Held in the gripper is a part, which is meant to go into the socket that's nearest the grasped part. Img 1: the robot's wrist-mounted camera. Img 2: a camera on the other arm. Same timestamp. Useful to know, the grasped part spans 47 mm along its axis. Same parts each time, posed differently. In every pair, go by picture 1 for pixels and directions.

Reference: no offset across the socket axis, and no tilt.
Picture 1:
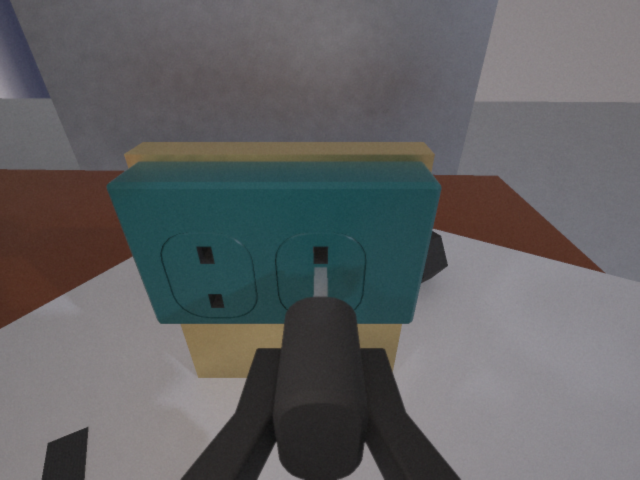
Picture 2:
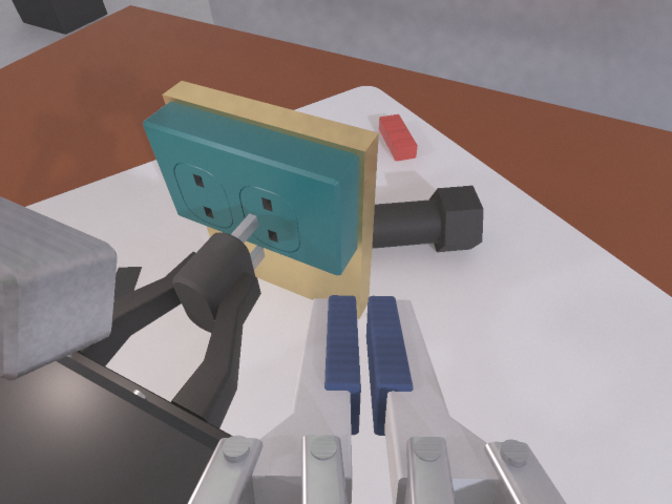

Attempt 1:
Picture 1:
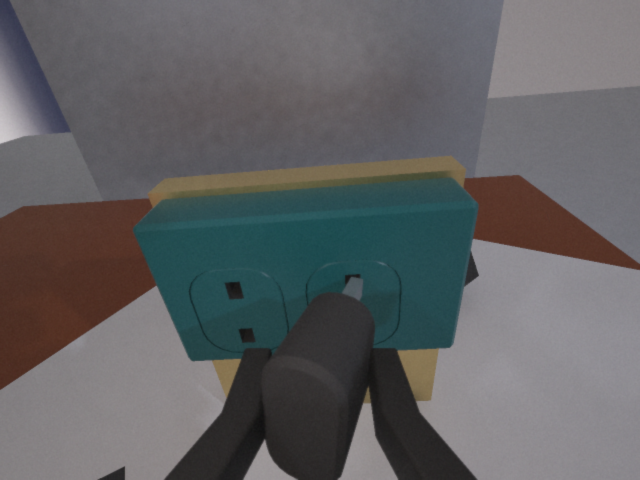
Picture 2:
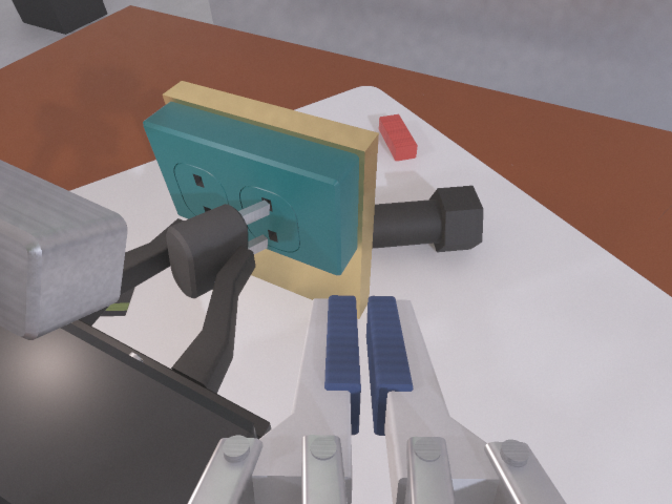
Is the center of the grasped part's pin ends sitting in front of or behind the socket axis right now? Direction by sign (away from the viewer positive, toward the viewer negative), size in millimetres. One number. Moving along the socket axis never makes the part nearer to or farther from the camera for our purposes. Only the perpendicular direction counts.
0

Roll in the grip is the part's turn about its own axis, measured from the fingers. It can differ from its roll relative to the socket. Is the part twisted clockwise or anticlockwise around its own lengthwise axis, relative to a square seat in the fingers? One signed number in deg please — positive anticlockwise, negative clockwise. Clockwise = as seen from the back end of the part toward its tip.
-1.7

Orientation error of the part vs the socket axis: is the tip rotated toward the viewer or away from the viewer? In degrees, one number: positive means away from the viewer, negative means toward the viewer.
11.8
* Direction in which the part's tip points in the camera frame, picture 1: [0.35, -0.36, 0.87]
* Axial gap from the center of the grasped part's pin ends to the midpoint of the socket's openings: 3 mm
